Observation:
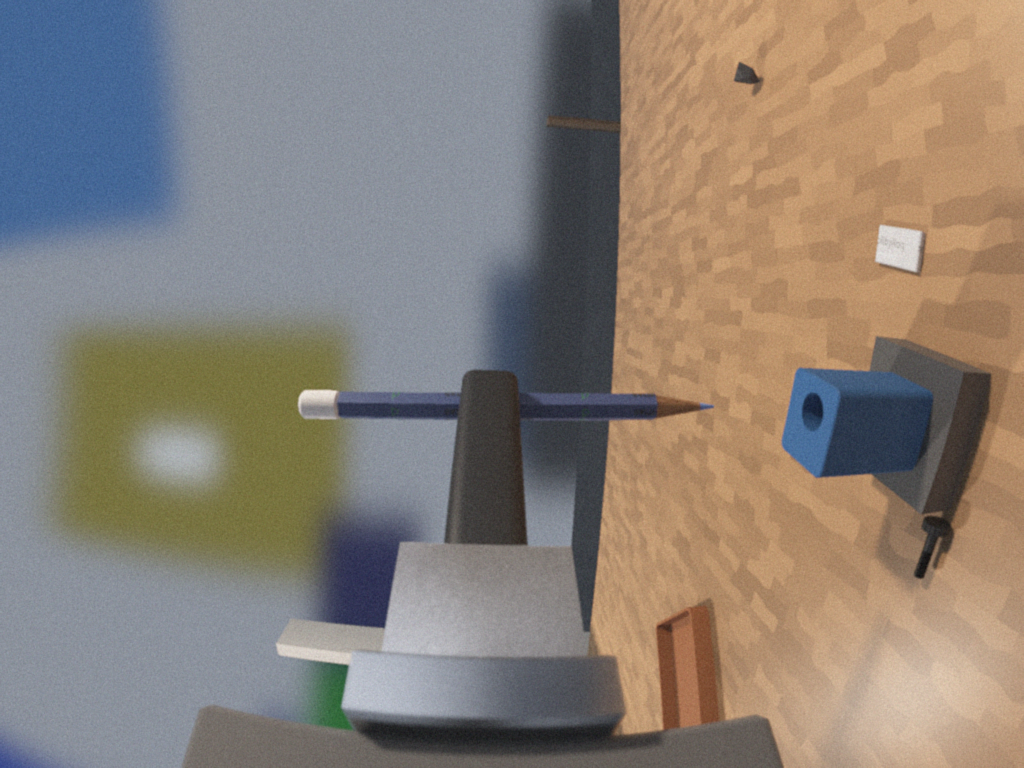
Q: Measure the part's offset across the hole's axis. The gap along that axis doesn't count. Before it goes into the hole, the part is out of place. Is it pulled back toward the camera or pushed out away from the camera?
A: Pushed out
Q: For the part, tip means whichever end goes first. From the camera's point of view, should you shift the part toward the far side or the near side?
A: The near side
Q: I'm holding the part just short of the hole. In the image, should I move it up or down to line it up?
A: down
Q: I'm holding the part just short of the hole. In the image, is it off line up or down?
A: up
